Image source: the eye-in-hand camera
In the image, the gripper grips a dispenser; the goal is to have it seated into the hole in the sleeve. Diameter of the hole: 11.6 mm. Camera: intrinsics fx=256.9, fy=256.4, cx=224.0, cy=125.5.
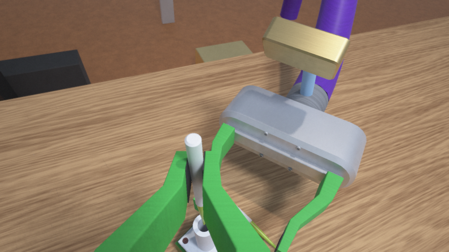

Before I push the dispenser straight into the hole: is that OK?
Yes. It's lined up and straight, so push it straight in.
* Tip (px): (204, 224)
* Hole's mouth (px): (204, 224)
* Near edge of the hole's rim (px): (205, 231)
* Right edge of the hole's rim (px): (211, 223)
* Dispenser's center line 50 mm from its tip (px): (200, 200)
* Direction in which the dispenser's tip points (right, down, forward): [-0.02, 0.62, 0.78]
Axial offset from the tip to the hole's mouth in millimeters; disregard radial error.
Can't tell exactly from this far: probably 0 to 19 mm. A closer look would settle it.
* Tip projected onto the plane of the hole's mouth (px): (204, 226)
